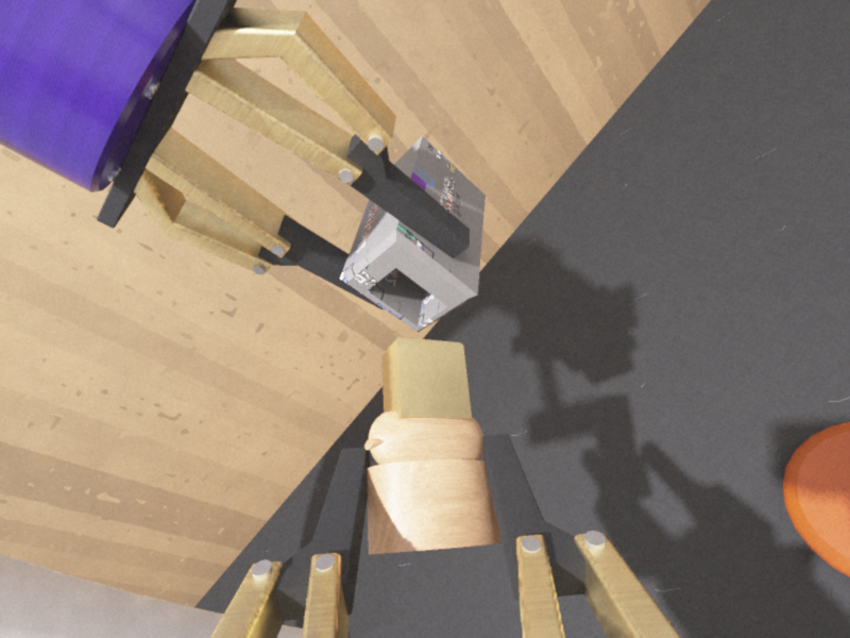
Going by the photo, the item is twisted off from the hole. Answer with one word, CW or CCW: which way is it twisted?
CCW

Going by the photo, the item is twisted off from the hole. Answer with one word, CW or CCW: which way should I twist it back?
CW

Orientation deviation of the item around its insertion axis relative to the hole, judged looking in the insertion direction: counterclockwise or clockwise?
counterclockwise

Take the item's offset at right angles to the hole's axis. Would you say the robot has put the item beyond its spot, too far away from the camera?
Yes

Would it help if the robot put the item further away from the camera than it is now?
No

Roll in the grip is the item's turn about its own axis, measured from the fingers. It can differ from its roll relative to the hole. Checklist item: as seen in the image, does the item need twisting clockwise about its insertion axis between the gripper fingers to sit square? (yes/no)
No

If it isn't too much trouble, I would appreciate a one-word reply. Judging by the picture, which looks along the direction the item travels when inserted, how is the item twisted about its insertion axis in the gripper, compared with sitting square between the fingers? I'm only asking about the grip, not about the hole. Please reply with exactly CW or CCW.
CW

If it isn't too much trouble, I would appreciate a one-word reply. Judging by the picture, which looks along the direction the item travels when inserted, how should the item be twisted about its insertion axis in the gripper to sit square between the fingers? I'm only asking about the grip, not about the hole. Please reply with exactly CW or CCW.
CCW

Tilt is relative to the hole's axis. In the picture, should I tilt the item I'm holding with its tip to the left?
No

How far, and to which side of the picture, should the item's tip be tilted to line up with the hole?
14° to the right

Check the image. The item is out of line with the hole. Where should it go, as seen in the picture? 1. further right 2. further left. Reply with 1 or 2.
2

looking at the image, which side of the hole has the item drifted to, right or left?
right

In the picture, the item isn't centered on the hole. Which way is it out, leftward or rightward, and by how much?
Rightward, 8.9 mm

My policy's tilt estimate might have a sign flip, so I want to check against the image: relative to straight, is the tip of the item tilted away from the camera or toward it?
The tip is tilted toward the camera.

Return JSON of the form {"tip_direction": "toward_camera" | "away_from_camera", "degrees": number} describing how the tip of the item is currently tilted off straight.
{"tip_direction": "toward_camera", "degrees": 16}

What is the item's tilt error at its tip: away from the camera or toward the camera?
The tip is off by 16° toward the camera.
